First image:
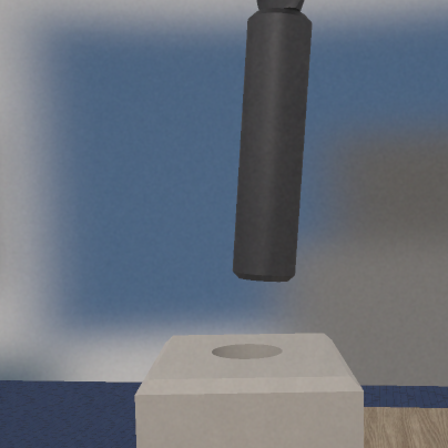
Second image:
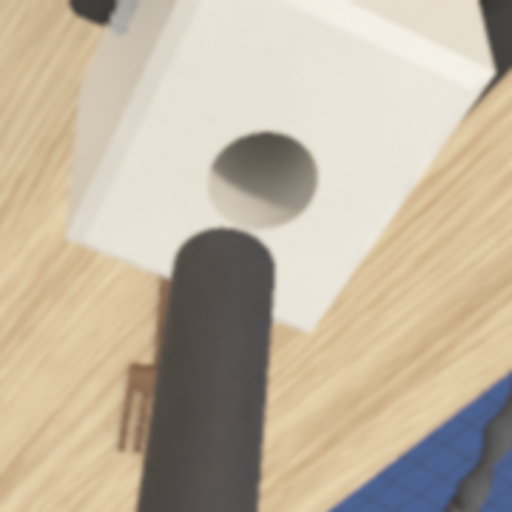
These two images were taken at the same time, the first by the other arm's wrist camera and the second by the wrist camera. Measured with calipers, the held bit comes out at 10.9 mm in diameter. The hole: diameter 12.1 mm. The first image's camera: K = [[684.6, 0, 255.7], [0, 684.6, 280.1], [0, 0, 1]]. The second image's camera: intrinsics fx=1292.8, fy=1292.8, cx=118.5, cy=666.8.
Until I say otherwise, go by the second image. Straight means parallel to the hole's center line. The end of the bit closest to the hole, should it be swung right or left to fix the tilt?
It should be swung left.

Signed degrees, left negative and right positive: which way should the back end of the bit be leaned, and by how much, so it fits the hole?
+4.5°

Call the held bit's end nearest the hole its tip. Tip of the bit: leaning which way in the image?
Right

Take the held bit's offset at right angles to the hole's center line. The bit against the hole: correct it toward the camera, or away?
toward the camera

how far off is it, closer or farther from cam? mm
farther, 1.5 mm

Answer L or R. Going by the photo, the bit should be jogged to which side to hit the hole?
R

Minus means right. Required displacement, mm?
-4.3 mm
